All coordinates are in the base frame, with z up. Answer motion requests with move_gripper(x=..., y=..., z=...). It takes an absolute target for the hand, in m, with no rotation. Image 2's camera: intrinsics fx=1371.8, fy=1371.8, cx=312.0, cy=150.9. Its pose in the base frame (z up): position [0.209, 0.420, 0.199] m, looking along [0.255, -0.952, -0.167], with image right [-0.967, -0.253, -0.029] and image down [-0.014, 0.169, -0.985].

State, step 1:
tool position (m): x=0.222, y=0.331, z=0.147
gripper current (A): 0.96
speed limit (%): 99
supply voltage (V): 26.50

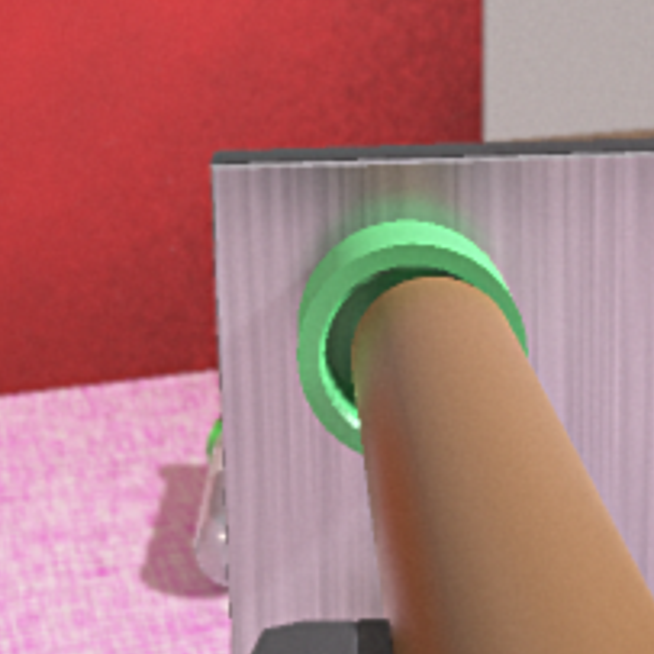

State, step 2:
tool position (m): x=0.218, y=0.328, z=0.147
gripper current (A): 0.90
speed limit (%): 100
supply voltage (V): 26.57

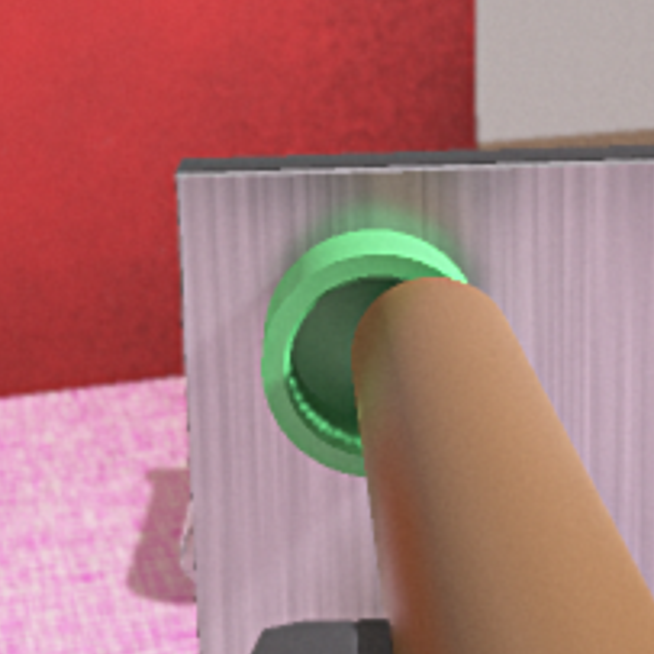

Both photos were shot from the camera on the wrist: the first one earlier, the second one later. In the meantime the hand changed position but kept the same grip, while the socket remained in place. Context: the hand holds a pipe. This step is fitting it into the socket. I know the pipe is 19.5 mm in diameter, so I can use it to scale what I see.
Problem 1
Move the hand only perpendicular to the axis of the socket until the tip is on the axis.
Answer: move_gripper(x=0.224, y=0.330, z=0.145)
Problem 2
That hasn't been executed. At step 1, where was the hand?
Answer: x=0.222, y=0.331, z=0.147
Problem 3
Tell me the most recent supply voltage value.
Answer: 26.57 V
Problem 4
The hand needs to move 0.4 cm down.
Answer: move_gripper(x=0.218, y=0.328, z=0.143)
